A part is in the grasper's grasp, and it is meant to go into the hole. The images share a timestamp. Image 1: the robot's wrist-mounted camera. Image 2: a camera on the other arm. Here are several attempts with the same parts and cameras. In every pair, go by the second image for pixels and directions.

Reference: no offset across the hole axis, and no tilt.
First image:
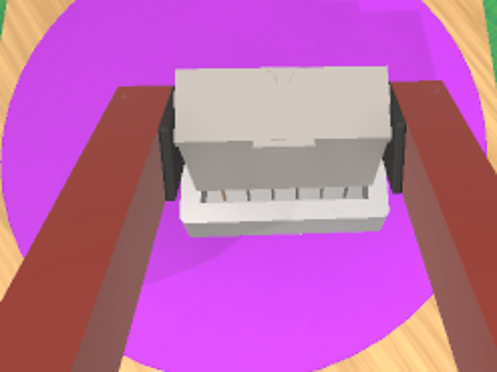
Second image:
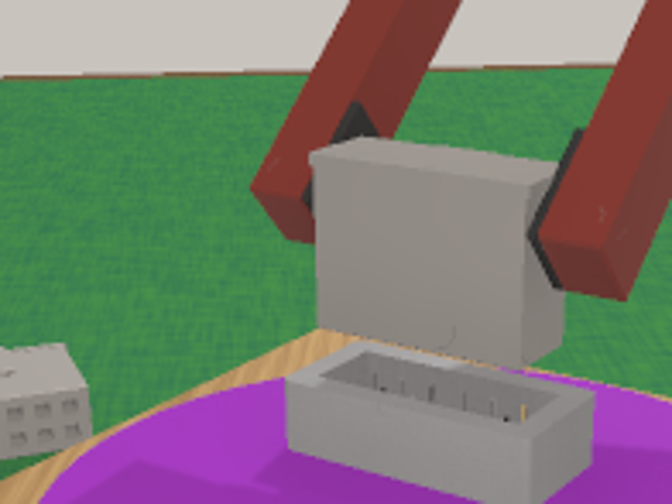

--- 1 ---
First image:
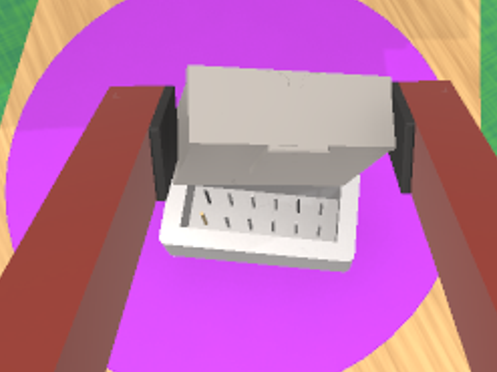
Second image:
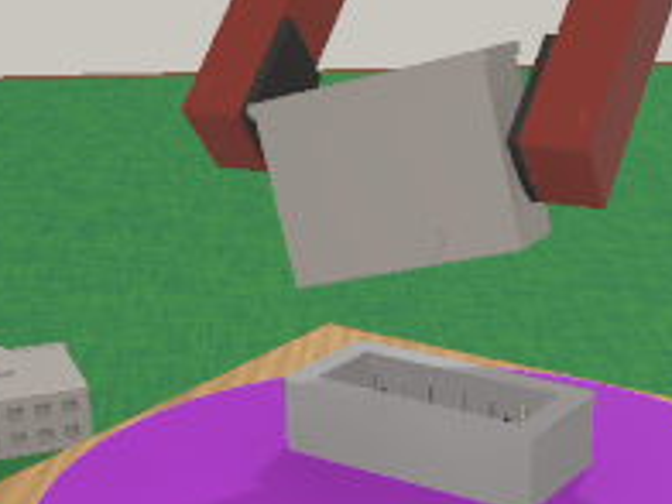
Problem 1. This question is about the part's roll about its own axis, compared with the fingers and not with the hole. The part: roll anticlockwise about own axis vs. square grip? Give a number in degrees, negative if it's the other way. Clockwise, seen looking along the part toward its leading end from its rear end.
3

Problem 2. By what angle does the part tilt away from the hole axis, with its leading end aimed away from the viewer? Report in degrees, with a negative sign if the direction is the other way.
-9
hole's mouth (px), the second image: (437, 385)

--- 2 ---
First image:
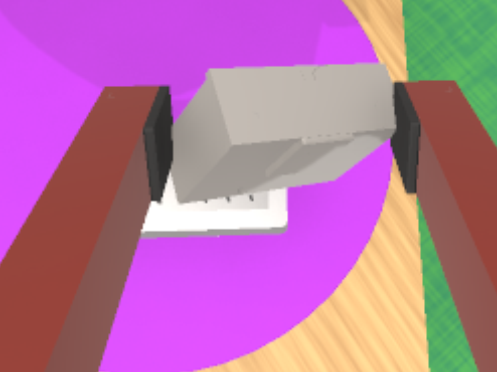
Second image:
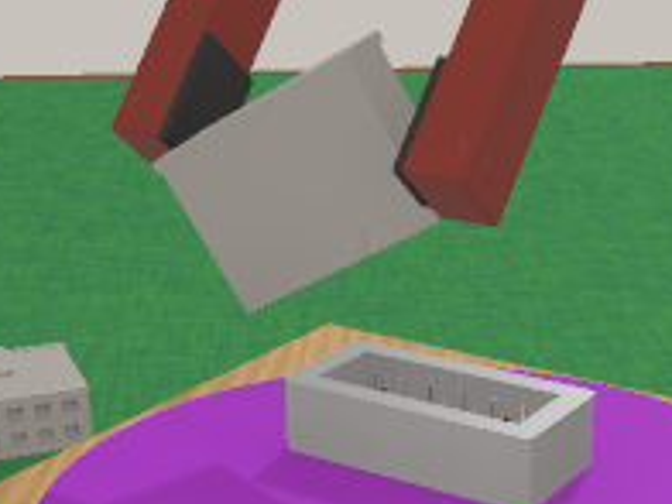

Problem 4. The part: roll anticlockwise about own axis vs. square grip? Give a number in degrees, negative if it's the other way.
18

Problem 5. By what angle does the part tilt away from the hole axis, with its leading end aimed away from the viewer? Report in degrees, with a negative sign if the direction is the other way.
-5
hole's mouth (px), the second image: (437, 385)

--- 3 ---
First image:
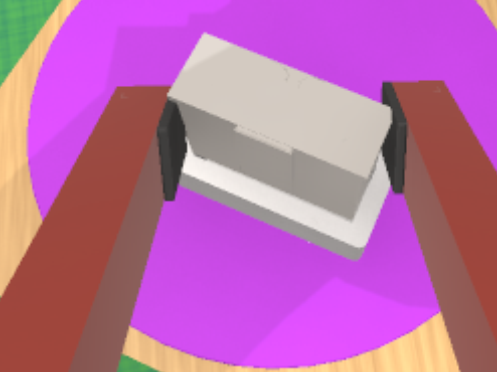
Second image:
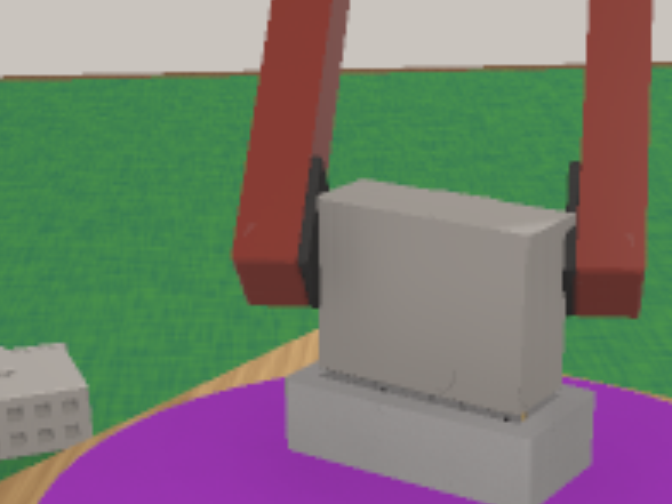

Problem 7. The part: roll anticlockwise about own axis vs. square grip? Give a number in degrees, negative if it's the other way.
-26

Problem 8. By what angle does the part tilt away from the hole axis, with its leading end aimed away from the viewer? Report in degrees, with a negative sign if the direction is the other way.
0
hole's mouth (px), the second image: (437, 385)
